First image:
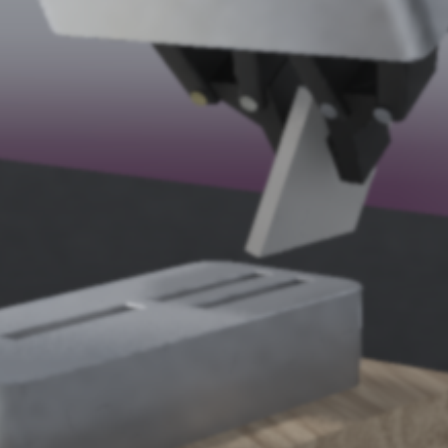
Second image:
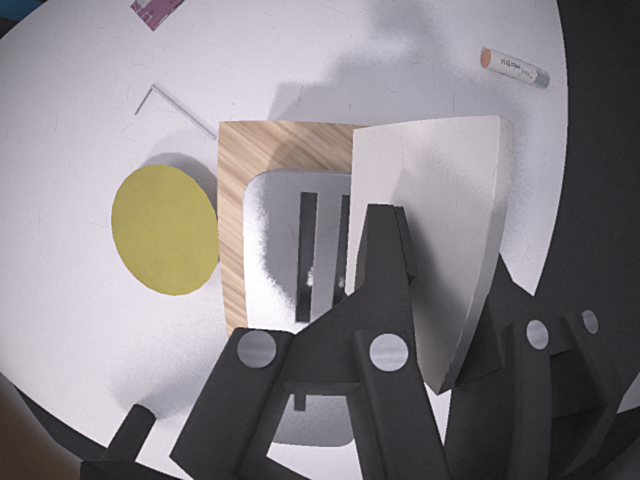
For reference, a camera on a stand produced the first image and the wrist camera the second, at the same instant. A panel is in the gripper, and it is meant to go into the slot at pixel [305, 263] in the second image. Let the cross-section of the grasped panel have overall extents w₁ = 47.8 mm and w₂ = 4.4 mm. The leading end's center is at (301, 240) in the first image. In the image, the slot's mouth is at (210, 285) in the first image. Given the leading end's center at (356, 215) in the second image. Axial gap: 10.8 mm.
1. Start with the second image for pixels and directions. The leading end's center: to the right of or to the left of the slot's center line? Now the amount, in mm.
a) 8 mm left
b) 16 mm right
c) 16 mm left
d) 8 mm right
b

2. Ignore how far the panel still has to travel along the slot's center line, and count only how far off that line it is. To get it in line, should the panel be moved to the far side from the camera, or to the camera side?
To the far side from the camera, 18 mm.

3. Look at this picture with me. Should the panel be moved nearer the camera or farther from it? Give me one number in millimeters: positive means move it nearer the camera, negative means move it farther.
-18 mm

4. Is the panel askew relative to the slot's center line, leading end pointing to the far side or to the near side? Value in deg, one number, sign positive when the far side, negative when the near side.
-2

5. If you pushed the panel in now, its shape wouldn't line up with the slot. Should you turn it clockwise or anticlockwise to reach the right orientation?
Turn it clockwise.
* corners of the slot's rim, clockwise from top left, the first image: (145, 298), (255, 270), (272, 273), (162, 301)
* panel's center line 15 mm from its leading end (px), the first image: (318, 188)
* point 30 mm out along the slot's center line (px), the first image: (212, 170)
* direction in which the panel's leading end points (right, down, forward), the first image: [-0.27, 0.90, 0.33]
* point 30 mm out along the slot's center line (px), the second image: (297, 310)
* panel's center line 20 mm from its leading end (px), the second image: (395, 234)
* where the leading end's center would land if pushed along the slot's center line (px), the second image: (352, 208)
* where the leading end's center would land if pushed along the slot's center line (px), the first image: (300, 281)

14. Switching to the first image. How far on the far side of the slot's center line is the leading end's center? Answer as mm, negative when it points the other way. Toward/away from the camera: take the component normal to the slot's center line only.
9

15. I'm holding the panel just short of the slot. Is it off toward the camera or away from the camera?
It's off away from the camera.
